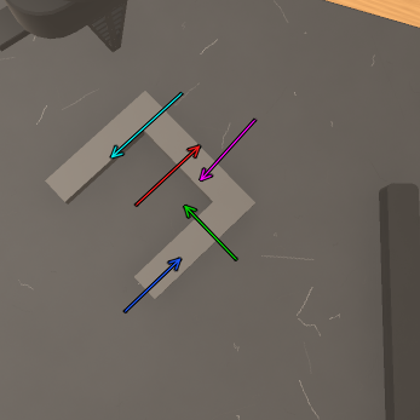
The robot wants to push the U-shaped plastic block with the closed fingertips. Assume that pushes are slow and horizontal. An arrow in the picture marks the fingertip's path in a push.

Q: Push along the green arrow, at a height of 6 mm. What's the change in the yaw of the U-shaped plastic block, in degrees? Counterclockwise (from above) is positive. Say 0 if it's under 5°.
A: 0
